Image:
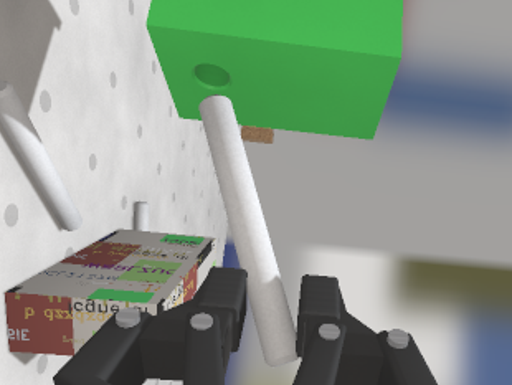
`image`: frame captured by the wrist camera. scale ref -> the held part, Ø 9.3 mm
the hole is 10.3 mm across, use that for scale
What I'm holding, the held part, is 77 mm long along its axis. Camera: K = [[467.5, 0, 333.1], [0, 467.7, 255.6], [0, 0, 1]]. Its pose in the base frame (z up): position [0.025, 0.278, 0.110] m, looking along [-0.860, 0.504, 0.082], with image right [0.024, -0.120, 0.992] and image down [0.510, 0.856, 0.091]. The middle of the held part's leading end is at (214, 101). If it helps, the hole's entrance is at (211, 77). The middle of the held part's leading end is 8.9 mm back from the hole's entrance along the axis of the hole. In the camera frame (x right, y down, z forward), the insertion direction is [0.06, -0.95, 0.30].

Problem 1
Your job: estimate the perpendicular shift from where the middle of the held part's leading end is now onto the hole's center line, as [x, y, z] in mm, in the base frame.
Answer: [-0.8, 0.9, -2.1]

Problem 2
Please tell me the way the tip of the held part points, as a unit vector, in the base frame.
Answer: [-0.68, -0.64, -0.35]

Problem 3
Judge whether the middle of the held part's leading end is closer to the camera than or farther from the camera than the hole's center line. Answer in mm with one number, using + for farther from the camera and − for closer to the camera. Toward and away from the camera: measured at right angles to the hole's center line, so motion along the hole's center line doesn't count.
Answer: -2

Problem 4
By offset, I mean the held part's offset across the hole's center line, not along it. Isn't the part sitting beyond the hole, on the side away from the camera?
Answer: No

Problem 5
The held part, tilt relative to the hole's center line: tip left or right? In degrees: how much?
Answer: left, 20 deg

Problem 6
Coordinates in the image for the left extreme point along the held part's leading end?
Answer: (202, 102)

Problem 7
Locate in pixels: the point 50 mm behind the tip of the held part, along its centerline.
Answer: (258, 263)

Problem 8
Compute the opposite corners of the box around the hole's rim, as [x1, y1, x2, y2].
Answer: [193, 65, 229, 88]

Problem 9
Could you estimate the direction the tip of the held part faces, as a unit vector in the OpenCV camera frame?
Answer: [-0.29, -0.93, 0.24]

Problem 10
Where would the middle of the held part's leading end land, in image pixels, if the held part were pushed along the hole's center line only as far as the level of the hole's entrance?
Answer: (218, 75)

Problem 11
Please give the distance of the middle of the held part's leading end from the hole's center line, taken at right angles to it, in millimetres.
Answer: 2 mm
